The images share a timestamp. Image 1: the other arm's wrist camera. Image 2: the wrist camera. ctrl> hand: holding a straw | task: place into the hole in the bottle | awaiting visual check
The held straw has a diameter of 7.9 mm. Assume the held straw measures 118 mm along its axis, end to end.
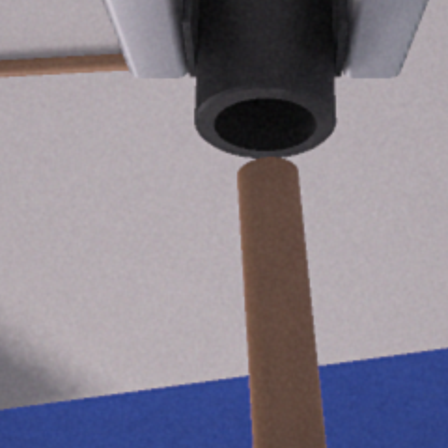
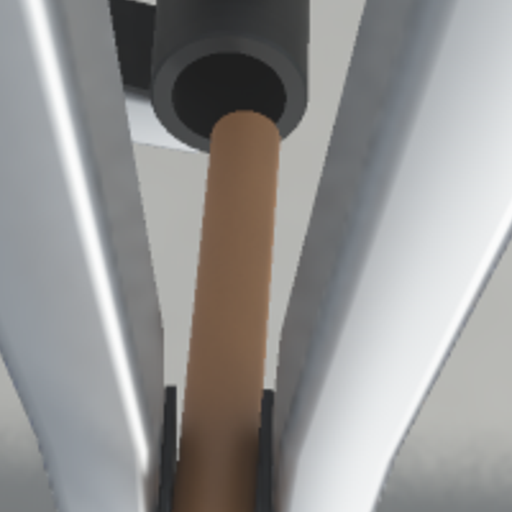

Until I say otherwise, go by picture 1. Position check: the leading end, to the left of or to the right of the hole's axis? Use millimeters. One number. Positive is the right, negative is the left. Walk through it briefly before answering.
Leading end at (267, 174), hole at (265, 125)
Gap along the axis ≈ 5.9 mm
Pushed straight in, it lands at (267, 134)
Its miss has a component of 2.3 px to the right
Scale that way ≈ 7.73 px/mm
Offset = 2.3 / 7.73 = 0.3 mm
Answer: +0.3

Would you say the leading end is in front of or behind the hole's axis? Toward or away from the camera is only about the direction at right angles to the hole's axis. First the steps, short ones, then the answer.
Picture 1: leading end at (267, 174), hole at (265, 125)
Picture 2: leading end at (245, 140), hole at (228, 98)
Let g be the gap along the axis, d the offset away from picture 1's camera, and s the offset to the right in picture 1
s ≈ 0.3 mm
In picture 1 it looks 6.1 mm out along the axis: 0.86 g + 0.52 d = 6.1
In picture 2 it looks 2.1 mm across the axis (right is positive): 0.95 d + 0.31 s = 2.1
Solving: g = 5.8 mm, d = 2.1 mm
Answer: Behind

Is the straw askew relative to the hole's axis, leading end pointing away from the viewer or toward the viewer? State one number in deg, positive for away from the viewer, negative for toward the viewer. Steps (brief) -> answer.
Leading end at (267, 174)
30 mm back along its center line: (286, 403)
If it were straight, that would be at (268, 409)
The difference has a component of 4.7 px toward the viewer
At about 2.61 px/mm, that's 4.7 / 2.61 = 1.8 mm
Its rear end leans asin(1.8 / 30) = 3° that way, so its leading end points away from the viewer
Answer: +3

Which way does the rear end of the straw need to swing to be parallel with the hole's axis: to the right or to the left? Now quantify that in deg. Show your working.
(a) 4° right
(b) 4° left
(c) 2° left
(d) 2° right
Leading end at (267, 174)
30 mm back along its center line: (286, 403)
If it were straight, that would be at (268, 409)
The difference has a component of 18.2 px to the right
At about 8.97 px/mm, that's 18.2 / 8.97 = 2.0 mm
Its rear end leans asin(2.0 / 30) = 4° that way, so its leading end points to the left
Answer: b
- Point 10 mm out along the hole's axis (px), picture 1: (265, 195)
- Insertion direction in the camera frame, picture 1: [0.00, -0.85, 0.53]
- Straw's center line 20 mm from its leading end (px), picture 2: (234, 265)
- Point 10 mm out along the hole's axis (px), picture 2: (226, 163)
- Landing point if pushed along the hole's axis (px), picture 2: (246, 102)

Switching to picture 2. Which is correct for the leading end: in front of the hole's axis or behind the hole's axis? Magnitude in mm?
Behind, 0.4 mm
